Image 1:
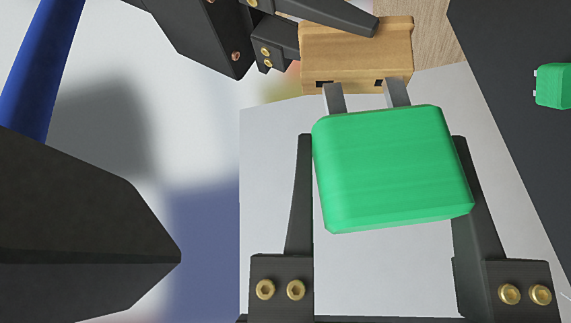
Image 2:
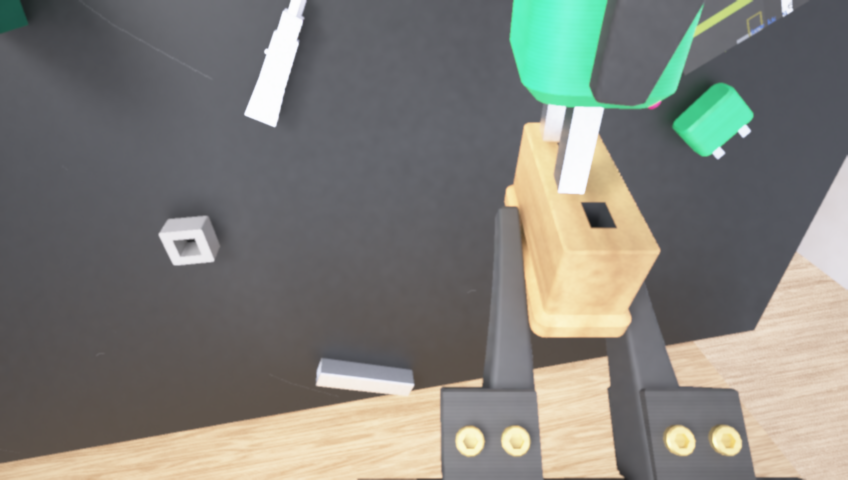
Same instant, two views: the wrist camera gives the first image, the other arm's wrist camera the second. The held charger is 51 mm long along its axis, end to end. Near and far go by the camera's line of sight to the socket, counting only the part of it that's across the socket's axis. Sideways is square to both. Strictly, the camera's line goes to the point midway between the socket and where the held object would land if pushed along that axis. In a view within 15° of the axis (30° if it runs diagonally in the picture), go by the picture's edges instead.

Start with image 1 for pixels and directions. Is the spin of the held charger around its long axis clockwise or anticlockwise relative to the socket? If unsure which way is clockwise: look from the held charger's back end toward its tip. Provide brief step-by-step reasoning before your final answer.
Across its tip, its midline runs from (322, 86) to (399, 77)
Matched to the socket, that would run from (321, 88) to (401, 75)
So it's rolled about 6° clockwise
=> Clockwise

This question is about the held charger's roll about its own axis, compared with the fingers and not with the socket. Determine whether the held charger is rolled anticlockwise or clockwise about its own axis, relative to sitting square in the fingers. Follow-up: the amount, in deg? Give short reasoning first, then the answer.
Across its tip, its midline runs from (322, 86) to (399, 77)
Square in the fingers, that would run from (322, 86) to (399, 77)
So it's rolled about 0°
=> 0°

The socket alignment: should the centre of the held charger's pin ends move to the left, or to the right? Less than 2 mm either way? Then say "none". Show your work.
Tip at (361, 82), socket at (354, 83)
Gap along the axis ≈ 2.6 mm
Pushed straight in, it lands at (360, 75)
Its miss has a component of 7.1 px to the right
Scale that way ≈ 2.8 px/mm
Offset = 7.1 / 2.8 = 2.5 mm
=> Left

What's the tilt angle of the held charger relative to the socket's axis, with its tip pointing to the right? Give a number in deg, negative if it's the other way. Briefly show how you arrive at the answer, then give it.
Tip at (361, 82)
50 mm back along its center line: (396, 221)
If it were straight, that would be at (366, 223)
The difference has a component of 30.8 px to the right
At about 3.49 px/mm, that's 30.8 / 3.49 = 8.8 mm
Its back end leans asin(8.8 / 50) = 10° that way, so its tip points to the left
=> -10

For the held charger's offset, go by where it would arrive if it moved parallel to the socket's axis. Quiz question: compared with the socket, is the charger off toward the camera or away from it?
Toward it
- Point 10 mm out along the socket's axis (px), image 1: (354, 106)
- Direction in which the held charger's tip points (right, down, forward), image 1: [-0.12, -0.93, 0.34]
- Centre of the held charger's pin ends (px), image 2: (557, 159)
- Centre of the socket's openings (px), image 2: (581, 176)
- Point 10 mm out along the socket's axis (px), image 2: (596, 129)
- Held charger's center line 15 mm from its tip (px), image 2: (573, 77)
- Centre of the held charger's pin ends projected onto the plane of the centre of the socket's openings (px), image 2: (555, 170)

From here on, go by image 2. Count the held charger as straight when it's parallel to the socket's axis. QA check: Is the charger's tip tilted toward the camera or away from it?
The tip is tilted 9° toward the camera.

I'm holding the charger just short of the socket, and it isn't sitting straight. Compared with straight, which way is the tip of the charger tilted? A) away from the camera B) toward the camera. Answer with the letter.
B
